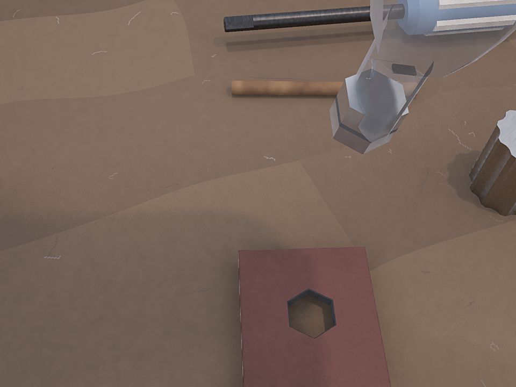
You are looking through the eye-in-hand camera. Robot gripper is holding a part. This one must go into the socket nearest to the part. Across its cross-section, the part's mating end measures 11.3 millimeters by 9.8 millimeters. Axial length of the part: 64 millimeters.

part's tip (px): (357, 128)
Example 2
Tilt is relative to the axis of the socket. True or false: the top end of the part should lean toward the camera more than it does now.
False
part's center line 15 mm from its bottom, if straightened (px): (375, 60)
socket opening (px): (311, 312)
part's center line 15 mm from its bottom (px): (393, 68)
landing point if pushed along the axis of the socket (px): (314, 288)
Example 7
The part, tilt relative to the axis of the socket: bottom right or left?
left
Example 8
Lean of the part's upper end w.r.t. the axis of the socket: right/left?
right
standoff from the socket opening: 61.4 mm
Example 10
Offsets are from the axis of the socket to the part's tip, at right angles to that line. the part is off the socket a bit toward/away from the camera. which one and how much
away, 6.7 mm
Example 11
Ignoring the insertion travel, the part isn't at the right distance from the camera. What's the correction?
Bring it closer to the camera.
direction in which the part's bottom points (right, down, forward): [-0.20, 0.50, 0.84]
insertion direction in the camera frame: [-0.04, 0.58, 0.81]
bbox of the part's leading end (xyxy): [330, 104, 385, 152]
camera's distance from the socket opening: 14.8 cm
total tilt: 11 degrees
